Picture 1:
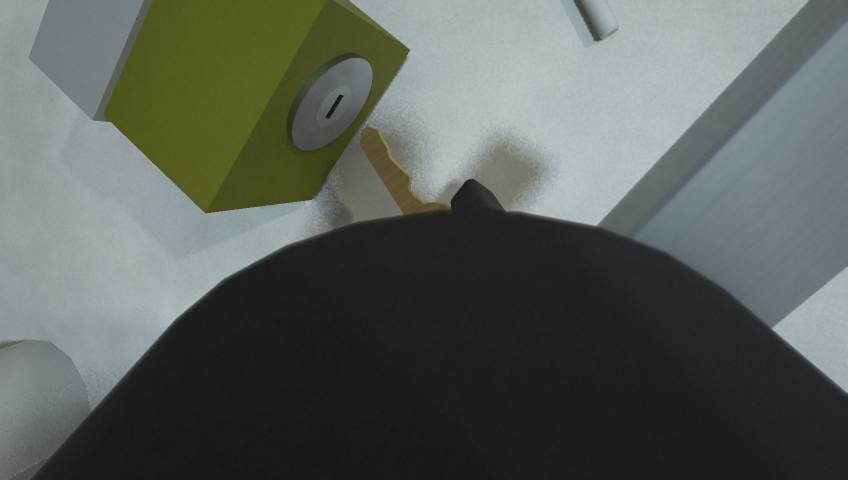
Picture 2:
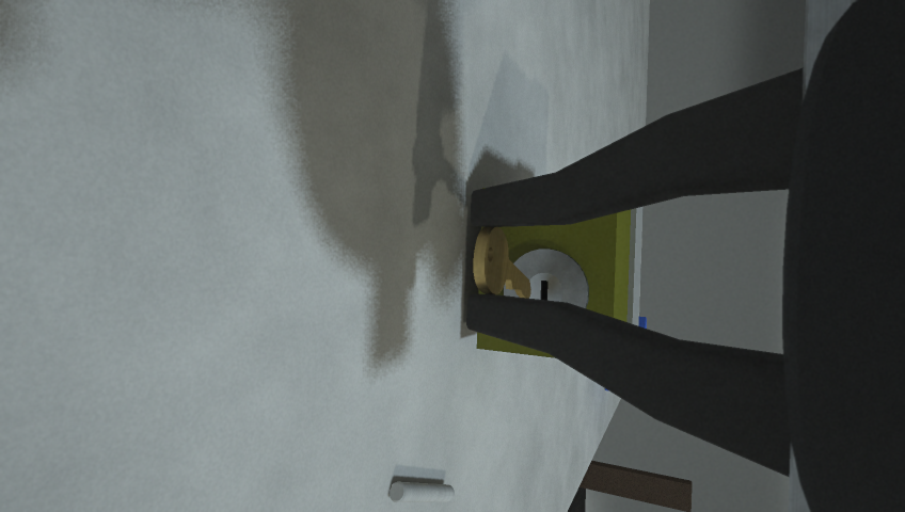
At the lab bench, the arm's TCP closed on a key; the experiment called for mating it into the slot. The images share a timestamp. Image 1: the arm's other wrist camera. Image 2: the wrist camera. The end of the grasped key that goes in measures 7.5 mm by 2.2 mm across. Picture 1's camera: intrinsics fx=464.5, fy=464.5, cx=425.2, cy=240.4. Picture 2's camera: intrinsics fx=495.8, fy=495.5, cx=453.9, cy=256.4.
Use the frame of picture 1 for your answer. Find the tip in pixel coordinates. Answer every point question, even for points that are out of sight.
(365, 129)

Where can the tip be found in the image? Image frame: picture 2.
(527, 293)

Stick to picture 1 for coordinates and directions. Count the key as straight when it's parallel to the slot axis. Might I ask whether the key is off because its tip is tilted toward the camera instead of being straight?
Yes

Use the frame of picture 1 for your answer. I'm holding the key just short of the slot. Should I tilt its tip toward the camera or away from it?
Away from the camera.

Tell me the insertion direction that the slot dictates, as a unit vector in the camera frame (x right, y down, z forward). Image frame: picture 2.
[0.43, 0.02, 0.90]

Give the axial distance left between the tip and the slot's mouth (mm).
10

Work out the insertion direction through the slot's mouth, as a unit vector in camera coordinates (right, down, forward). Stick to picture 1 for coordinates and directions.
[-0.74, -0.65, 0.15]

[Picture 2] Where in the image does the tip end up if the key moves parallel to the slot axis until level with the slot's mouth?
(536, 291)

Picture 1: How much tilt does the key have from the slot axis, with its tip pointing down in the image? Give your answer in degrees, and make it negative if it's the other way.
-17

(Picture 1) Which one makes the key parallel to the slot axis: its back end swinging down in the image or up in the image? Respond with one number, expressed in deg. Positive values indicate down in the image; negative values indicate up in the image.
-17

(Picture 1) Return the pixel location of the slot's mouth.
(334, 106)

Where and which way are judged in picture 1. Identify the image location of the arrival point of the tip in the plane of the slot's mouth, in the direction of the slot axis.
(340, 107)

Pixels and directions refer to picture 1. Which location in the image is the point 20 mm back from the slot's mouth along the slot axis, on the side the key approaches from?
(386, 151)

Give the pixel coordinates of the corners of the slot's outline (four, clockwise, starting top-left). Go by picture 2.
(541, 280), (548, 280), (547, 302), (540, 302)

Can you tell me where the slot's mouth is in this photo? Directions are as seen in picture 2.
(544, 291)

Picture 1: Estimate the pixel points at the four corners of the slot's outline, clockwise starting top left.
(339, 94), (343, 95), (329, 118), (324, 117)

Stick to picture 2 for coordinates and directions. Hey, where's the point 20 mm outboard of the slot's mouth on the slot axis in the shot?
(527, 294)

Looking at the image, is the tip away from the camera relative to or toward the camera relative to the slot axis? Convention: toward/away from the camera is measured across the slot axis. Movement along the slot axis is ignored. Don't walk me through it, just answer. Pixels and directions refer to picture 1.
Away

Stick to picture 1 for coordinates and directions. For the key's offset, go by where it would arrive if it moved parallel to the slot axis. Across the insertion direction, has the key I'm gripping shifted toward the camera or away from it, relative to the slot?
It has shifted away from the camera.
